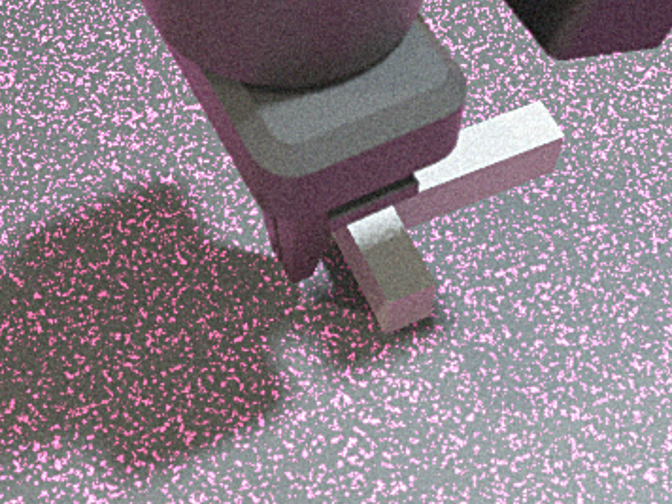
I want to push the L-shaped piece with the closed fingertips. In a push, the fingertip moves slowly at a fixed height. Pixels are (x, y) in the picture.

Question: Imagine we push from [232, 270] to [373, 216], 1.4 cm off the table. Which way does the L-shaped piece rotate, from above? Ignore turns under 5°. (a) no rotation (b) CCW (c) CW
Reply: a

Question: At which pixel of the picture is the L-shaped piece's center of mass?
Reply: [427, 201]
